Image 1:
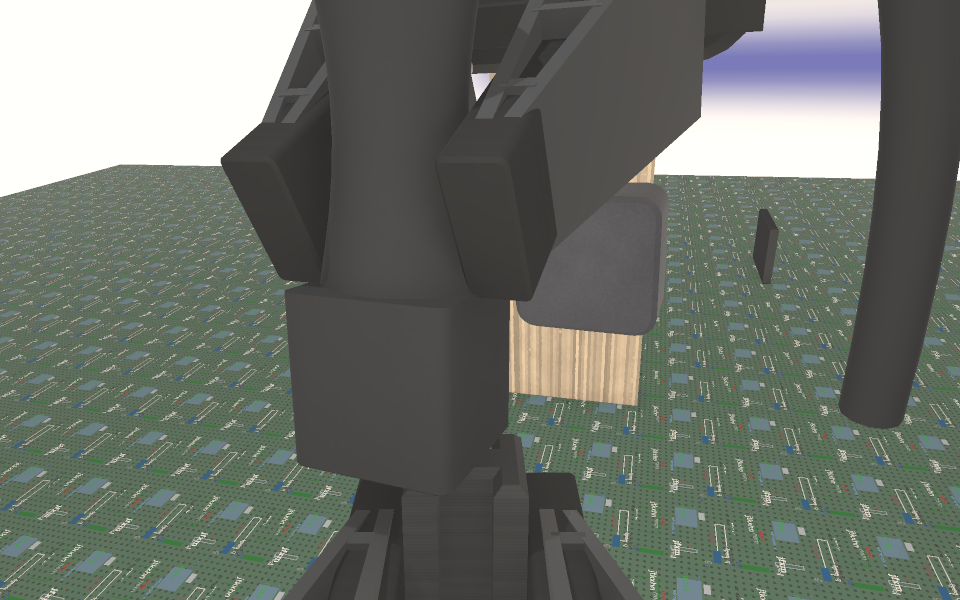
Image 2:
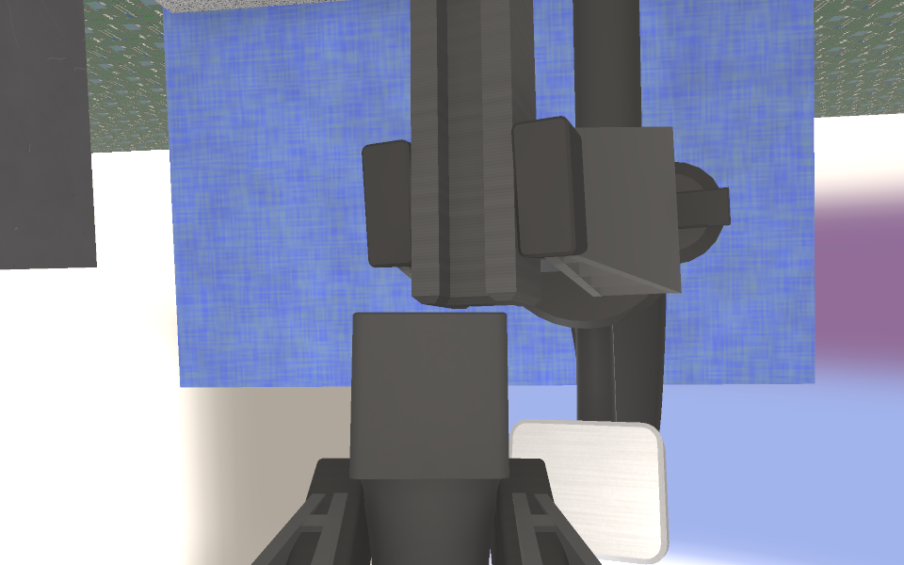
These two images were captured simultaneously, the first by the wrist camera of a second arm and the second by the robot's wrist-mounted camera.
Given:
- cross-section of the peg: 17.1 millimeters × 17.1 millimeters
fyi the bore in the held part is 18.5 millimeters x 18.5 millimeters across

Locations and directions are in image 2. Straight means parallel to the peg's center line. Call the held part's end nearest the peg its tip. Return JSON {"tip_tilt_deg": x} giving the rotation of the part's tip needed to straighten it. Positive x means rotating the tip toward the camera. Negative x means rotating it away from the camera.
{"tip_tilt_deg": 2}
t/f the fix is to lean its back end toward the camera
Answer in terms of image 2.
false
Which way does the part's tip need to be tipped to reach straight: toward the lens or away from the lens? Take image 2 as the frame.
Toward the lens, by 2°.
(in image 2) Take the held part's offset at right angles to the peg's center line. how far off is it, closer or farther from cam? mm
farther, 2 mm
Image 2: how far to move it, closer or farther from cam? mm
closer, 2 mm
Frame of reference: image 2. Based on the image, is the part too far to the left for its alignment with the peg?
Yes
